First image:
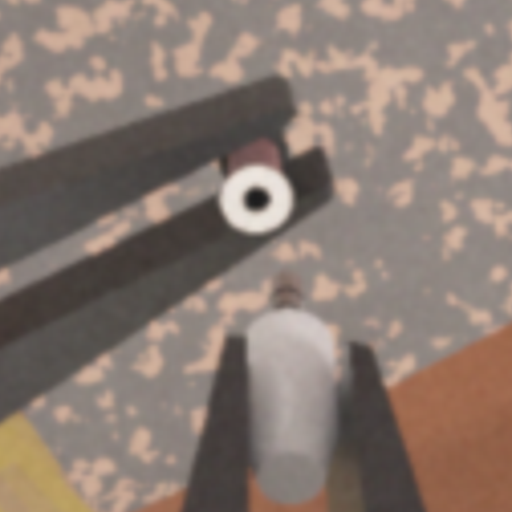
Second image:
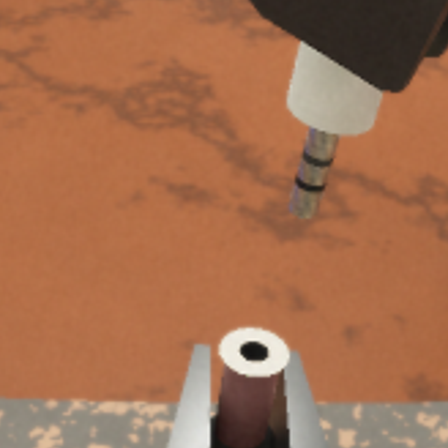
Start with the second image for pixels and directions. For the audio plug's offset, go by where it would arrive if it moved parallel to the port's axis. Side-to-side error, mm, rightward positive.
2.7 mm
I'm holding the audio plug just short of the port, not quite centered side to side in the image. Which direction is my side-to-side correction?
Leftward.
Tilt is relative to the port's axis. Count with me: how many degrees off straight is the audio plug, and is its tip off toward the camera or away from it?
4 degrees, away from the camera.
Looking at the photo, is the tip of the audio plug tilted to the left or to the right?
To the left.
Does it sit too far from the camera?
Yes.
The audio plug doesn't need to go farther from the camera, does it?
No, it doesn't.
